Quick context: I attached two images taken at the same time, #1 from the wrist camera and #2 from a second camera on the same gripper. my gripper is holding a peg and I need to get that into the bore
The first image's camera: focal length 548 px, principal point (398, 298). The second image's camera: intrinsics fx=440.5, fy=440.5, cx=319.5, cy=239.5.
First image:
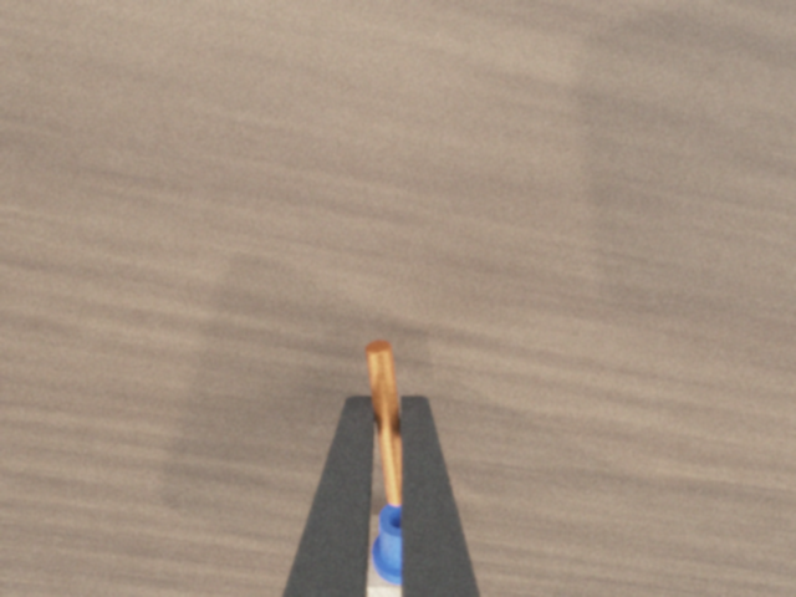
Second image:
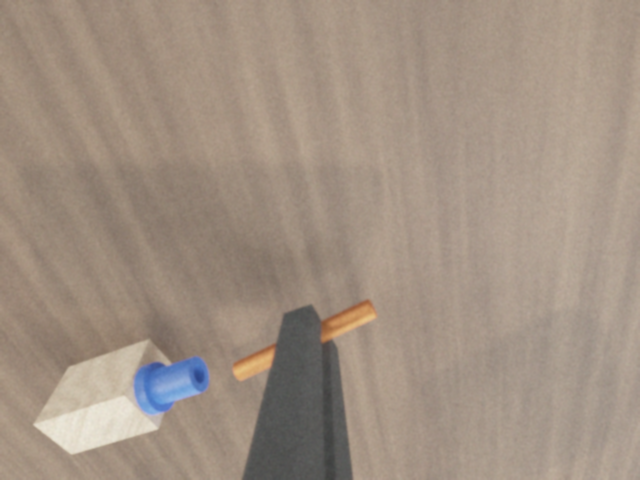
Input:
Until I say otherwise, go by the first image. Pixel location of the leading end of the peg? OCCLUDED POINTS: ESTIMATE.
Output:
(398, 497)

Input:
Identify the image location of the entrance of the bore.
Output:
(399, 518)

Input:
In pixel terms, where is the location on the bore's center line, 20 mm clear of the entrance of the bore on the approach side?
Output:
(398, 458)

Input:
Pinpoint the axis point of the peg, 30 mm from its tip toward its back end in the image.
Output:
(382, 380)

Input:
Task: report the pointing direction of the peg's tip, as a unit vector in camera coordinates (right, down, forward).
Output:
[0.10, 0.88, 0.46]

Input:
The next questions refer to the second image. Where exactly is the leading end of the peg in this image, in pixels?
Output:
(237, 371)

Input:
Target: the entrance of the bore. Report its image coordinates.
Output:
(199, 374)

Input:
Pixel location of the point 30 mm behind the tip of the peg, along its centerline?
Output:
(344, 321)

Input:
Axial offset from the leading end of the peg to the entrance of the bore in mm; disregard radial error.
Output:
12.3 mm

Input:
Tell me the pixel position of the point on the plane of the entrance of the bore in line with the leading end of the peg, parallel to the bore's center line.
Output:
(195, 384)

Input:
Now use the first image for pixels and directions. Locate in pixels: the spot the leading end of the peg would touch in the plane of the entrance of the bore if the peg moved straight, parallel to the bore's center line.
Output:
(398, 532)

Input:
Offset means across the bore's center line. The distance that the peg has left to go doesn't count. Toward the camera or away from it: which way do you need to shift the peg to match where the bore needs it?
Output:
Away

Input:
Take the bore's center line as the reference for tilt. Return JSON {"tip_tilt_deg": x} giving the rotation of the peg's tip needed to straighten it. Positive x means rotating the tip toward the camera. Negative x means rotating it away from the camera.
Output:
{"tip_tilt_deg": -5}

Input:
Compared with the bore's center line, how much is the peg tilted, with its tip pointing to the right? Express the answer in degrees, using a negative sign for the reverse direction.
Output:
5

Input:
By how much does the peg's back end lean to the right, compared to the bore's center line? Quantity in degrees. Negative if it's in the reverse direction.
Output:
-5
